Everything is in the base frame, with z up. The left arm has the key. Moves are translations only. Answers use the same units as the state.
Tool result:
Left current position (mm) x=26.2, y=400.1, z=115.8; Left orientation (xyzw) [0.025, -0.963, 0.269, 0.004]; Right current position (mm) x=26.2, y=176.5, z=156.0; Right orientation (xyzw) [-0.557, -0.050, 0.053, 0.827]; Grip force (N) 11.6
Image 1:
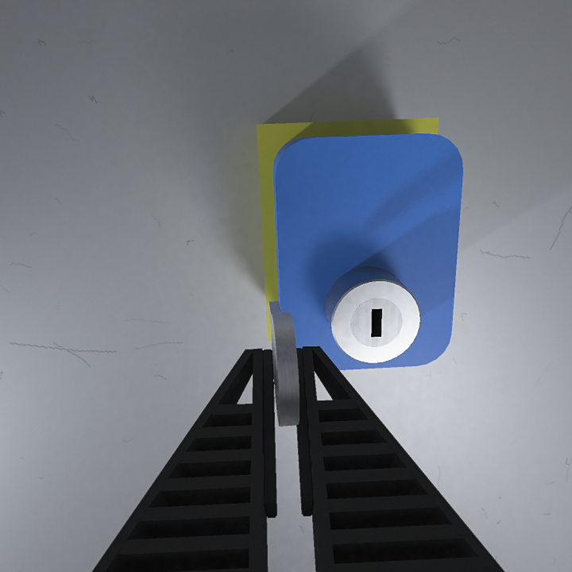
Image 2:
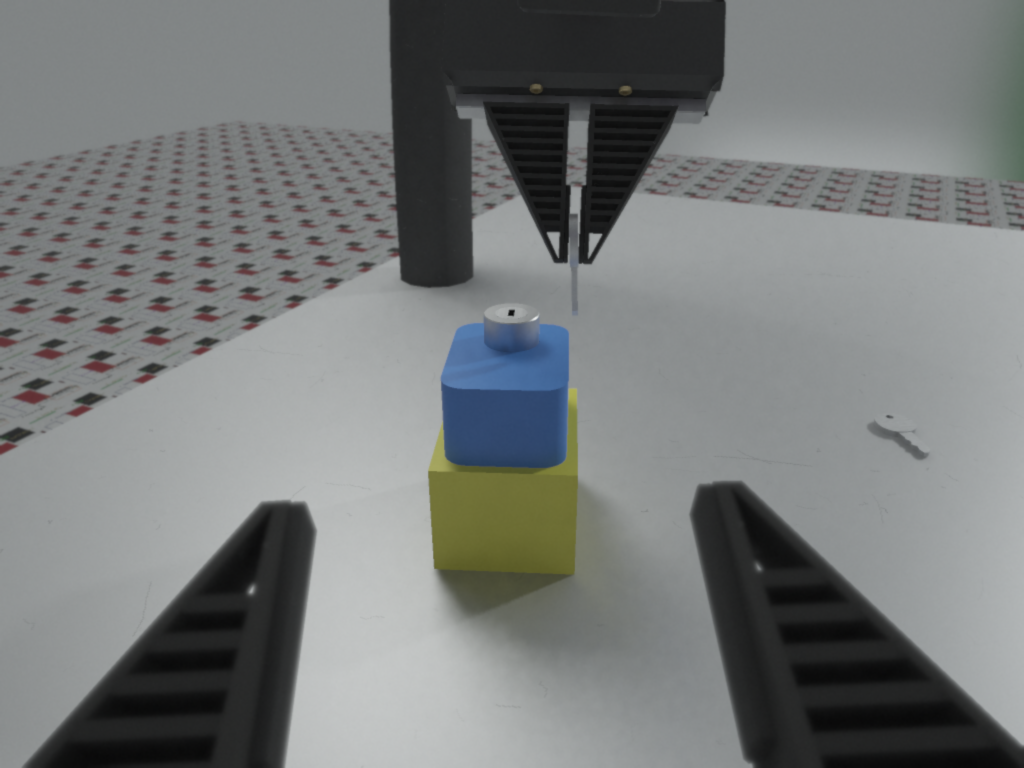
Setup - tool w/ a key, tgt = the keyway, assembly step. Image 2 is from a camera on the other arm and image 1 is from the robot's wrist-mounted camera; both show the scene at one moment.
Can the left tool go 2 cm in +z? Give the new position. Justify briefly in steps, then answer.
Now at x=26.2, y=400.1, z=115.8
Move by x=0.0, y=0.0, z=20.0
x: 26.2 + 0.0 = 26.2
y: 400.1 + 0.0 = 400.1
z: 115.8 + 20.0 = 135.8
=> x=26.2, y=400.1, z=135.8
